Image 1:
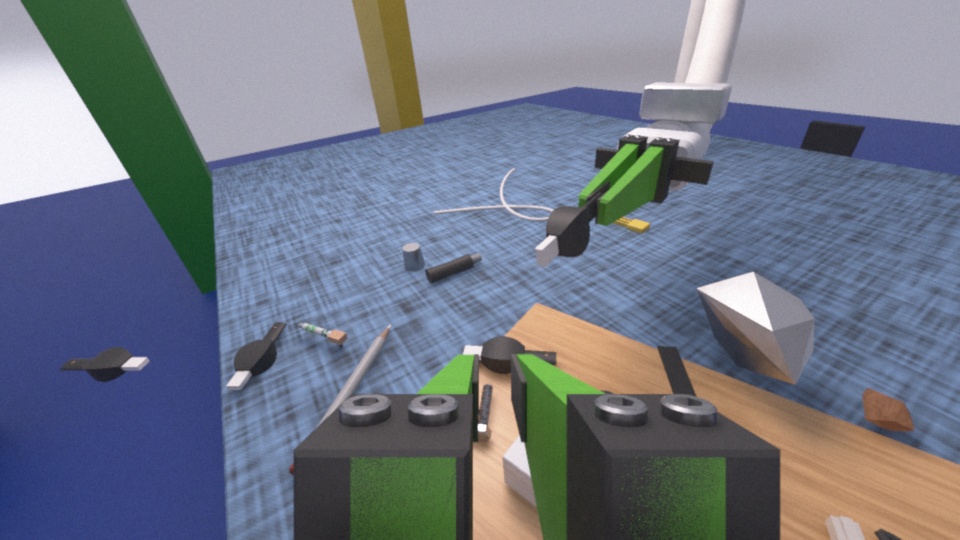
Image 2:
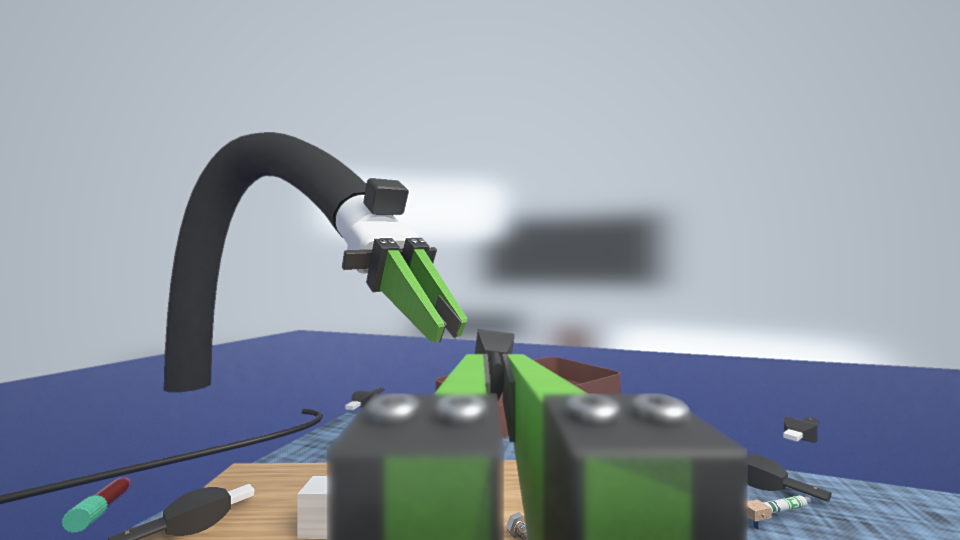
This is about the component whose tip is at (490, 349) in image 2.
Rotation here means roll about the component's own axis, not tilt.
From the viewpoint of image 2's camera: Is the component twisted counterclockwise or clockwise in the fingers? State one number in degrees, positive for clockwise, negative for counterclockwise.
+8
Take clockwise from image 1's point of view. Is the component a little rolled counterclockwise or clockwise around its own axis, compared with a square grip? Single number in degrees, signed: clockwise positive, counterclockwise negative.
-8
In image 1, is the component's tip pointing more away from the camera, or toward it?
Toward
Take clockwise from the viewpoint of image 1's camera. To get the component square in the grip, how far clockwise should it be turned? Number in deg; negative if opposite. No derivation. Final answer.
+8
